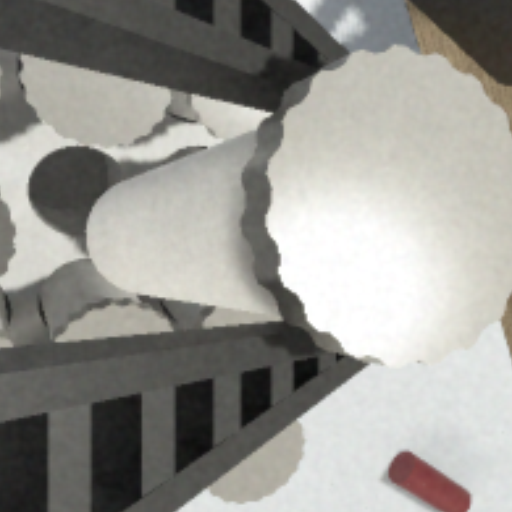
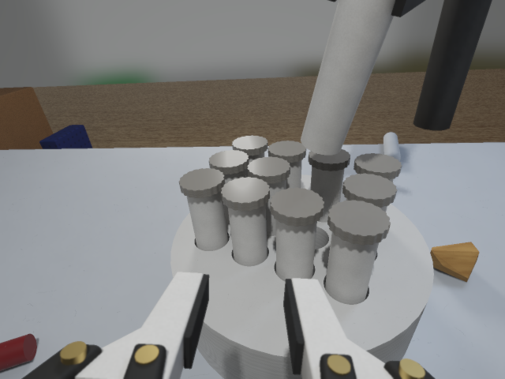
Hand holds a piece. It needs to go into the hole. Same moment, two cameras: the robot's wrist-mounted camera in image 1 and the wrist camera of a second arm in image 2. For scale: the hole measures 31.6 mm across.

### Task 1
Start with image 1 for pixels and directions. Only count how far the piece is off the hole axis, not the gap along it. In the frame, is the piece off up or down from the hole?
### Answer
up
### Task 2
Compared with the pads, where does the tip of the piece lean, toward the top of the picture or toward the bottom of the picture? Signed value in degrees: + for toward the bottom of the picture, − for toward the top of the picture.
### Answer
0
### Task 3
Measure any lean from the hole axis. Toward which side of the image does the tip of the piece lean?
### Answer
Left
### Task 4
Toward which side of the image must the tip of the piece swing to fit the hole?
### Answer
Right
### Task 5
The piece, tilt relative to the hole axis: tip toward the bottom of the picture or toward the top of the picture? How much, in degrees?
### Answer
Down, 13°
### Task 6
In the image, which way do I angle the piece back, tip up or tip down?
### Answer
Tip up
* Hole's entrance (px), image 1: (80, 191)
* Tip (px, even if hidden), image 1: (150, 236)
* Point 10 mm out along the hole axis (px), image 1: (84, 196)
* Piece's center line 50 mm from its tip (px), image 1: (222, 228)
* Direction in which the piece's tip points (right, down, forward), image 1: [-0.59, 0.00, 0.81]
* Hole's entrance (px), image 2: (310, 236)
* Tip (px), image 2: (320, 144)
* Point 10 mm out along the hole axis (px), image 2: (311, 227)
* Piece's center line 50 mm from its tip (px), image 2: (344, 71)
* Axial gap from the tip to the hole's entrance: 0.0900 m
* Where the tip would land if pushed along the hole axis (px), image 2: (312, 241)
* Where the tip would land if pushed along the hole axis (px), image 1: (96, 181)
